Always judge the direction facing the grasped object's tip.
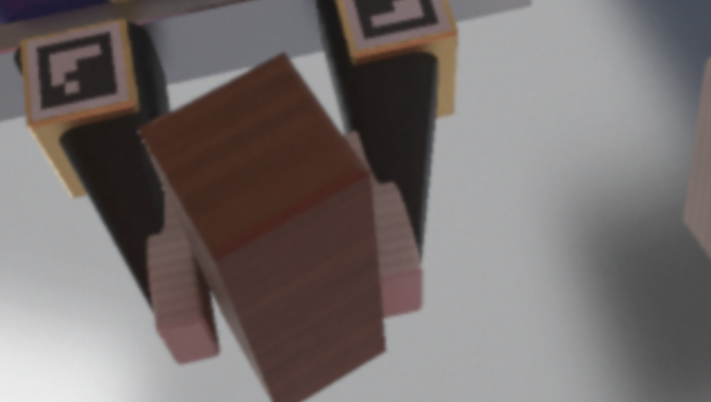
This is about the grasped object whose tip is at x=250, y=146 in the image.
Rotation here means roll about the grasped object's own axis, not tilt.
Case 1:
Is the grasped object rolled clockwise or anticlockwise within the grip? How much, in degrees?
Anticlockwise, 19°
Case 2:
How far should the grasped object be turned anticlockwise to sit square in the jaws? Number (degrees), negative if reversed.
-19
